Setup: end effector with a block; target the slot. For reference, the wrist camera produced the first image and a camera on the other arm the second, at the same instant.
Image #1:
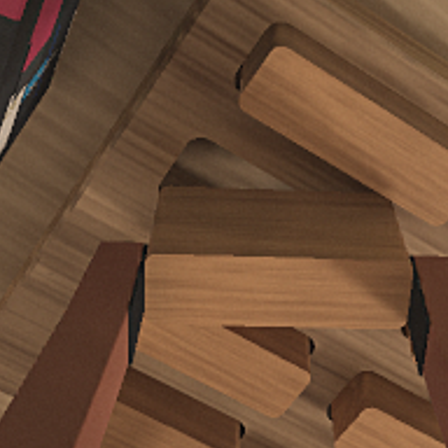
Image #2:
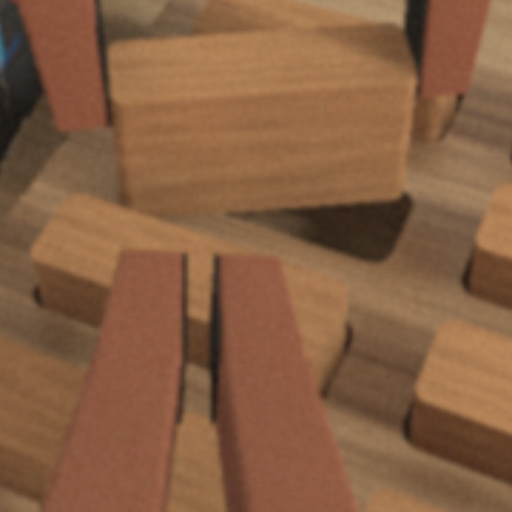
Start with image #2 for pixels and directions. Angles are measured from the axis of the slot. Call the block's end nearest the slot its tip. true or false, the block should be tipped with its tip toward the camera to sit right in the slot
false
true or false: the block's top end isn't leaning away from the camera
false
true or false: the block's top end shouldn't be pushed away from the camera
true
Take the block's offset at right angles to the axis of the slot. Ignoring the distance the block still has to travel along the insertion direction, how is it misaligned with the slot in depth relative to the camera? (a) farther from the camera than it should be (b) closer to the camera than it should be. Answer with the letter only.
a
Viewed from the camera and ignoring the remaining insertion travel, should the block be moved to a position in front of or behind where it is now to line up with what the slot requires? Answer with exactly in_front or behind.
in_front
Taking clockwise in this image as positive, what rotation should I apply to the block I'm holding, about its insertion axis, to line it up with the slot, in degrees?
+30.4°
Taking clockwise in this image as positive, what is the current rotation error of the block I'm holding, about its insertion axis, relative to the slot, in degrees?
-30.4°
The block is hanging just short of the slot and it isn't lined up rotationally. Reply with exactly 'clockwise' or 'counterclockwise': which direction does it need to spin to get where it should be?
clockwise
